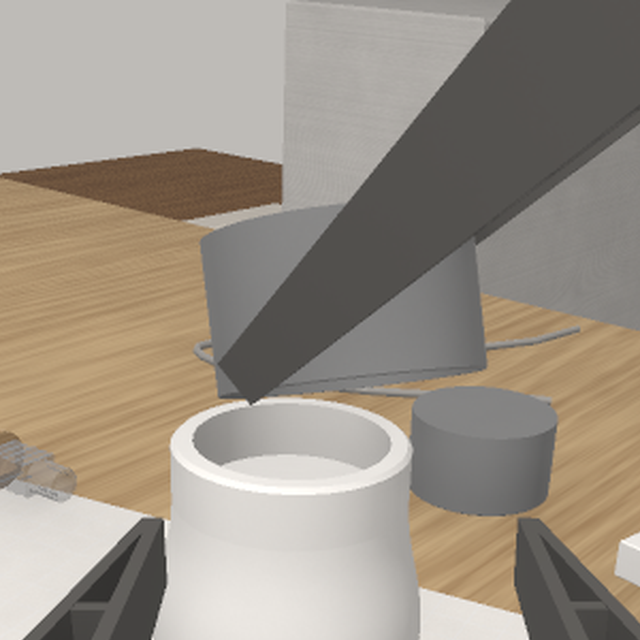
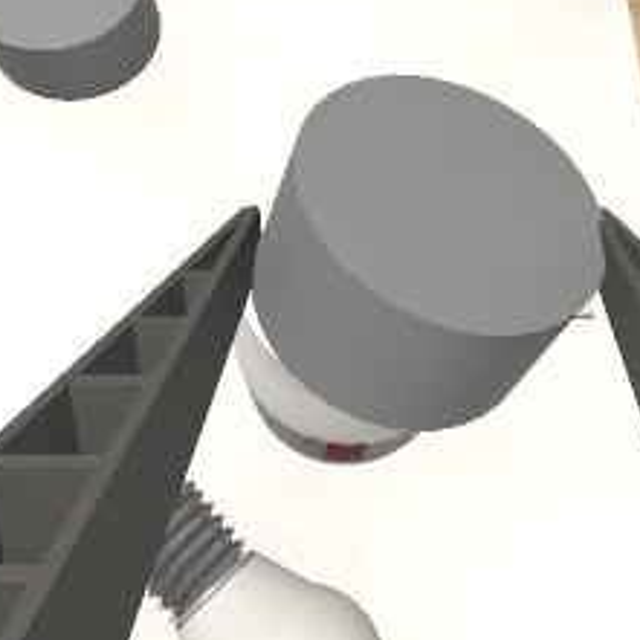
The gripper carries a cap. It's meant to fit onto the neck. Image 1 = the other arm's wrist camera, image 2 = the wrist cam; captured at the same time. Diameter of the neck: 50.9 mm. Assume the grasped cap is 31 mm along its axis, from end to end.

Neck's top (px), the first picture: [292, 438]
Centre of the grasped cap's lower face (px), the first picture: [353, 384]
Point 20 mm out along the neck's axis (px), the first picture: [294, 347]
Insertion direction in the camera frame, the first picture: [-0.05, 0.90, 0.44]
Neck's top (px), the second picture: [361, 264]
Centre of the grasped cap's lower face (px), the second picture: [396, 296]
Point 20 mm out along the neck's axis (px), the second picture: [366, 230]
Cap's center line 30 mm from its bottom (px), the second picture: [455, 196]
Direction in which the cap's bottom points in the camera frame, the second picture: [-0.37, 0.63, 0.68]
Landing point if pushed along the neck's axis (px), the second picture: [391, 314]
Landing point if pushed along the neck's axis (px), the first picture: [350, 440]
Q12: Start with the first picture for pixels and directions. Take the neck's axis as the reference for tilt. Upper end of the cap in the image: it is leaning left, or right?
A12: left
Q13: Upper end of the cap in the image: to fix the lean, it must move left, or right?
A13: right
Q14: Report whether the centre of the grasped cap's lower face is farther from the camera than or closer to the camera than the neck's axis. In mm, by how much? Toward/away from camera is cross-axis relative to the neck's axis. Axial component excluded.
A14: Farther, 0.4 mm
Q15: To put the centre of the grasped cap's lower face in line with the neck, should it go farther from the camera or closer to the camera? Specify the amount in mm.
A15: Closer, 0.4 mm
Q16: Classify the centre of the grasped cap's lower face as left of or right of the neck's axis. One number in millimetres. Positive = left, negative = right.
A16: -12.2
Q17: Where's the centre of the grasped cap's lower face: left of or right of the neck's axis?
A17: Right
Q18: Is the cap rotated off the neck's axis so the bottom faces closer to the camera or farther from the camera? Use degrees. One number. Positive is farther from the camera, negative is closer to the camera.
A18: -22
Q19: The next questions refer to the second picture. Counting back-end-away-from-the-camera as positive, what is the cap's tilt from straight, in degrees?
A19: 21 degrees
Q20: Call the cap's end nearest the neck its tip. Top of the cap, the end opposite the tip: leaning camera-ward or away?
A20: Away
